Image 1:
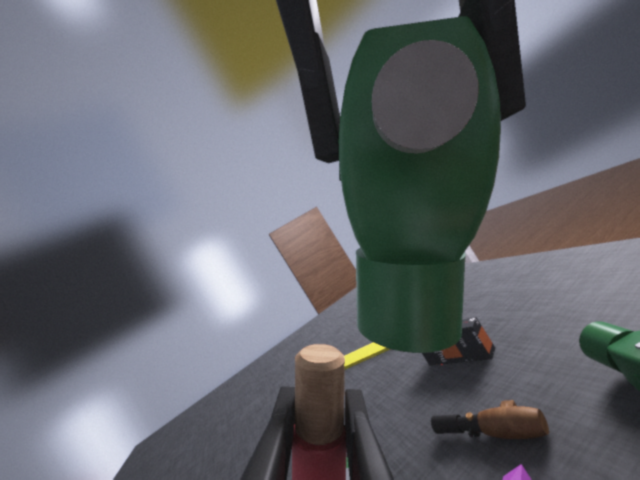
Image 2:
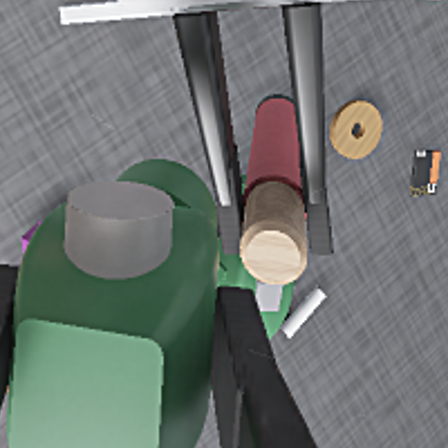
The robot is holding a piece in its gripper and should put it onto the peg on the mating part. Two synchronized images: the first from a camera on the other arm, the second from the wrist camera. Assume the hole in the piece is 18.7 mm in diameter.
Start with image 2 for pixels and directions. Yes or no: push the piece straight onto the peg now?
No. Tilt the piece's tail end 5.6° farther from the camera, pivoting on its leading end. Shift the piece 30.9 mm right and 11.5 mm farther from the camera. Then push it straight on.
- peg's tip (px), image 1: x=319, y=352
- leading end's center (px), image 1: x=406, y=326
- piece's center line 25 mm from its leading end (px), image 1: x=408, y=242
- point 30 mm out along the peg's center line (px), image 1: x=320, y=273
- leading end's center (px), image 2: x=160, y=215
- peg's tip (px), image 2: x=273, y=256
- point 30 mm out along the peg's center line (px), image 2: x=270, y=322
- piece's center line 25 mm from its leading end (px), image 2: x=144, y=257
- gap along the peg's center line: 18.7 mm
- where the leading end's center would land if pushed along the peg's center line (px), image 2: x=173, y=185
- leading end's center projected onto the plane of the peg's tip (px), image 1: x=404, y=386
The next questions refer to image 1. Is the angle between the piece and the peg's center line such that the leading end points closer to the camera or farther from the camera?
farther
